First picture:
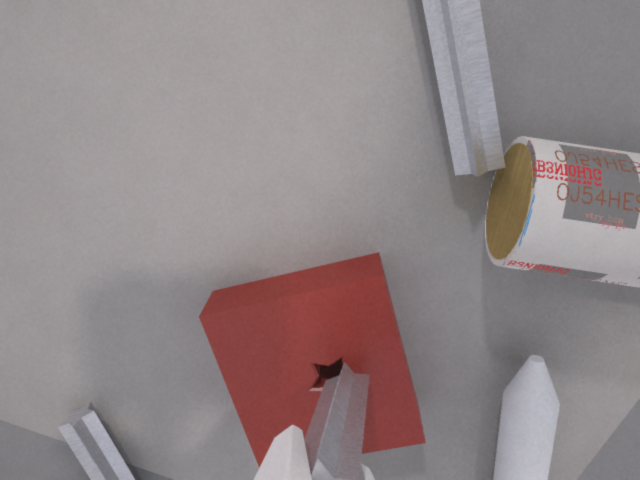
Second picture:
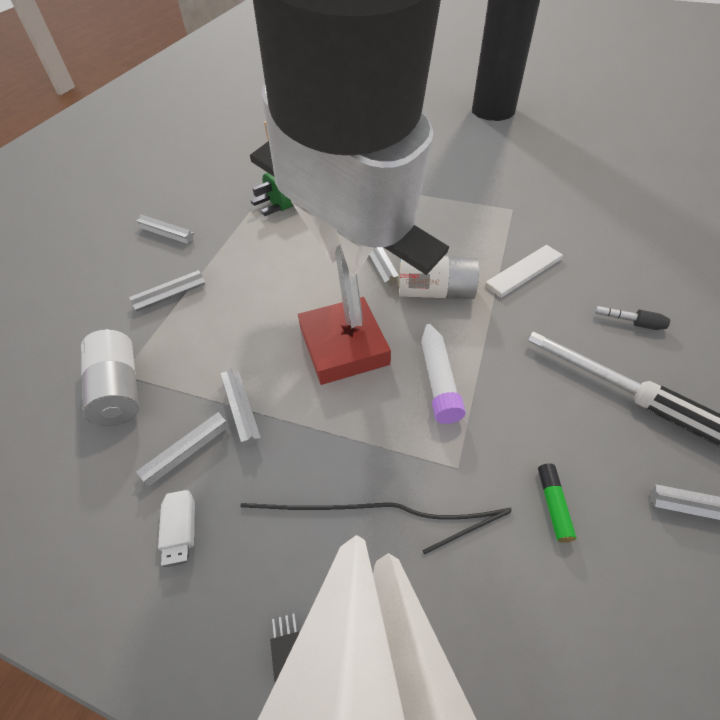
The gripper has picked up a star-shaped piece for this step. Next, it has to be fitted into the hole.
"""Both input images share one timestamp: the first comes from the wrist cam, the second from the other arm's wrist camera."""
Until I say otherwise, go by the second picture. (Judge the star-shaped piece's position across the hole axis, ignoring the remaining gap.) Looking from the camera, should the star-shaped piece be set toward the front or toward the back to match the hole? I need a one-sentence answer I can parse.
It should be set toward the front.

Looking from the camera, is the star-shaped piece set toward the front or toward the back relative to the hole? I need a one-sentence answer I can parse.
It is set toward the back.

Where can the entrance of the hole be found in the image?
[349, 329]

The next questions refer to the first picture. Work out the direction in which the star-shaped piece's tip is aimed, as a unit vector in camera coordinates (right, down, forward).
[0.14, -0.05, 0.99]

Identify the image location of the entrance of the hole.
[332, 378]

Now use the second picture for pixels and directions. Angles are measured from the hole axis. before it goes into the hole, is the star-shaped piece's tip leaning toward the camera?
yes

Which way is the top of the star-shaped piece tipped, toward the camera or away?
away

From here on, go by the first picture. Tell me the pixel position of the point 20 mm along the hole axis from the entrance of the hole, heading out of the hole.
[330, 425]

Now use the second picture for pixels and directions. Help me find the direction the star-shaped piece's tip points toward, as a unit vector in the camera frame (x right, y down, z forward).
[0.12, 0.83, 0.55]

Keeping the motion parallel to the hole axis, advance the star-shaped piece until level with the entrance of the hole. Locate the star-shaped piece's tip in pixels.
[355, 327]

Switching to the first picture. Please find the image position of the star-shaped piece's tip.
[348, 384]

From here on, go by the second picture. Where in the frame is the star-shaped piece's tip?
[355, 323]

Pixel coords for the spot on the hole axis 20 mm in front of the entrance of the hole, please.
[347, 310]

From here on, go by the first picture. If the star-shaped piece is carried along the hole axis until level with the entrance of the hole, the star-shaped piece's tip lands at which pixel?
[348, 375]

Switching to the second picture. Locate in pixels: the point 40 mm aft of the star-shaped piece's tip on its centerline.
[348, 273]

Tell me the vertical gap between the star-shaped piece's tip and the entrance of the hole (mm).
4.5 mm

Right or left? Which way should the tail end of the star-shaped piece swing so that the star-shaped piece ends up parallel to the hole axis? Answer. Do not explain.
right

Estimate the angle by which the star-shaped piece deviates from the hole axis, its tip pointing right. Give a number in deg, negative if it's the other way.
4.4

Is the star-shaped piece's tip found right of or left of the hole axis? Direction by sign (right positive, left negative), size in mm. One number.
4.7
